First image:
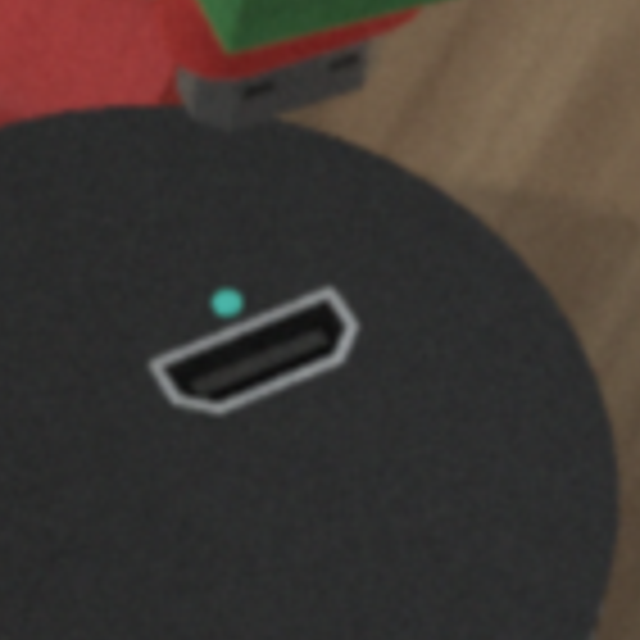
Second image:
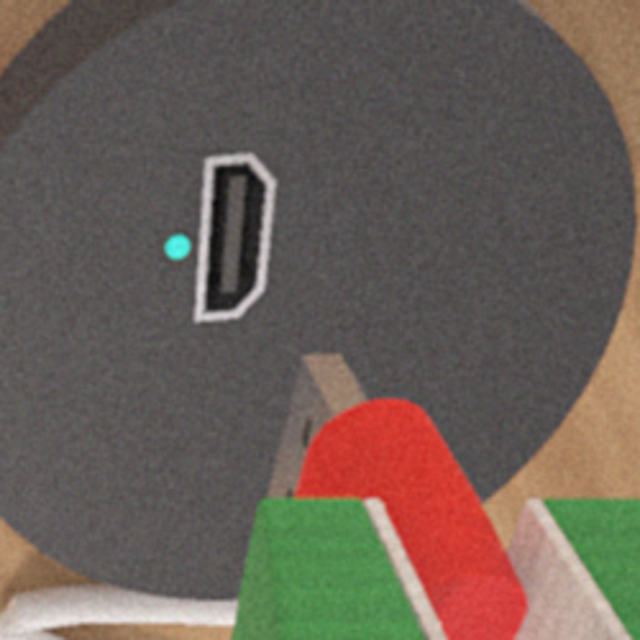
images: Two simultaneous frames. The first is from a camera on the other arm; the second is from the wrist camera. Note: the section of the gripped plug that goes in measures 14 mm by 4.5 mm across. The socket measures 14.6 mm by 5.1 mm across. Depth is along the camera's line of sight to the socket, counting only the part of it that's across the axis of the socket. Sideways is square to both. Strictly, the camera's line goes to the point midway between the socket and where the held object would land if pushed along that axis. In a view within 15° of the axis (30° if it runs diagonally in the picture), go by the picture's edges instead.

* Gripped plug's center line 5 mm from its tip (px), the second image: [329, 473]
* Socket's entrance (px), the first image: [260, 356]
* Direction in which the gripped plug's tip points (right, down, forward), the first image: [0.01, 0.56, 0.83]
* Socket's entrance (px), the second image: [234, 240]
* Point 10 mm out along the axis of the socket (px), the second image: [254, 292]
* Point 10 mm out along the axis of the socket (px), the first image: [267, 277]

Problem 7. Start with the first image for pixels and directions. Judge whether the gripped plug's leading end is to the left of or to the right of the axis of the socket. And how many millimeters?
Right, 0.1 mm
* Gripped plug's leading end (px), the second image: [310, 433]
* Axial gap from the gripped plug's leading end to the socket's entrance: 32.2 mm
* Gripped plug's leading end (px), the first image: [284, 86]

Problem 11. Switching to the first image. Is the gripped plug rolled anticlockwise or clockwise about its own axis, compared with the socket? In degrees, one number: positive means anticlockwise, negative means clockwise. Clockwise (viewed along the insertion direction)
-6

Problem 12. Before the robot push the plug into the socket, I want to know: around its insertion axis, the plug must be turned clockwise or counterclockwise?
Counterclockwise
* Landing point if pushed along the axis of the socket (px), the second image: [236, 239]
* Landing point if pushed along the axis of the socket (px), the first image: [261, 357]

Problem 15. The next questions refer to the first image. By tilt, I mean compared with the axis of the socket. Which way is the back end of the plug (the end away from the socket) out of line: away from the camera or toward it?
Toward it

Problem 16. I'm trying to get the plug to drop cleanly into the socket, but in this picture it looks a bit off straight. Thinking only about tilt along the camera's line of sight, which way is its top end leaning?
Toward the camera
